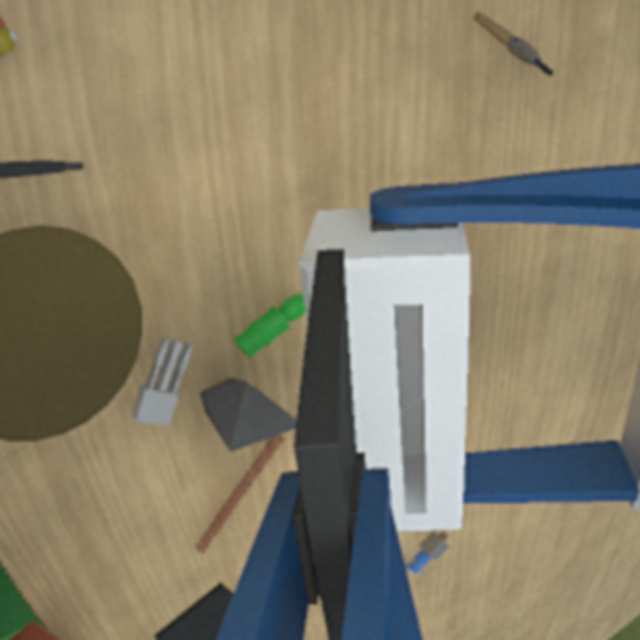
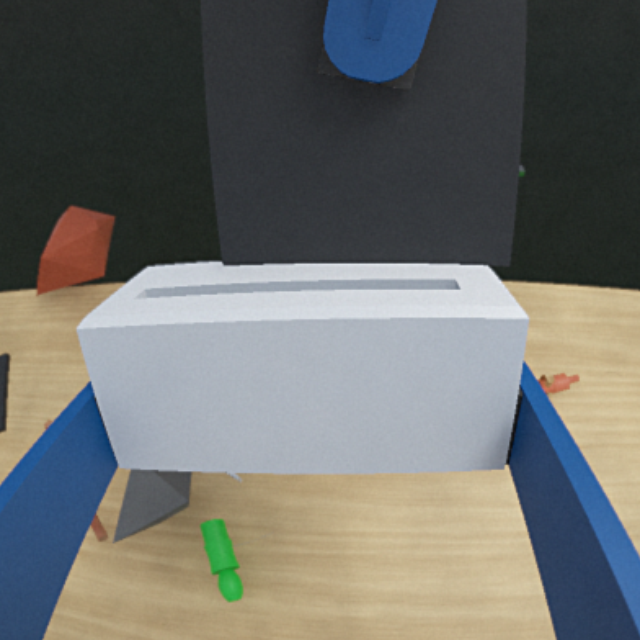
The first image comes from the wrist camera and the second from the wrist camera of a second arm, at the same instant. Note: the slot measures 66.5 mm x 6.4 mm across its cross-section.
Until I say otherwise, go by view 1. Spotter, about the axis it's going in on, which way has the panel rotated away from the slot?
Clockwise
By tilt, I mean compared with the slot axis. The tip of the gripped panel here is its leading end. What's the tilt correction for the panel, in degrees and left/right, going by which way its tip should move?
3.4° right
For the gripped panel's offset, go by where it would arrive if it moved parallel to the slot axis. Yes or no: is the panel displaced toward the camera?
Yes
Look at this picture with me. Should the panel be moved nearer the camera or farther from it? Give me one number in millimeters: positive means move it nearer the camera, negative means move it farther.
-13.0 mm
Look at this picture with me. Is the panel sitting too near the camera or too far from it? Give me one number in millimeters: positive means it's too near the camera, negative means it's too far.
+13.0 mm
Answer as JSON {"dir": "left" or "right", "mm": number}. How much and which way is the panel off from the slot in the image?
{"dir": "left", "mm": 18.0}
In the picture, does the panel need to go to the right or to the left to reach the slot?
It needs to go to the right.
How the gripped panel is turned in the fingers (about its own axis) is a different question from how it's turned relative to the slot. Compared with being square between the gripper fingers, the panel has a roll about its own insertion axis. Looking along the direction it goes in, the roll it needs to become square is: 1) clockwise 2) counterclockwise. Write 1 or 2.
2
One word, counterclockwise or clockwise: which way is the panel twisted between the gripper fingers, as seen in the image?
clockwise
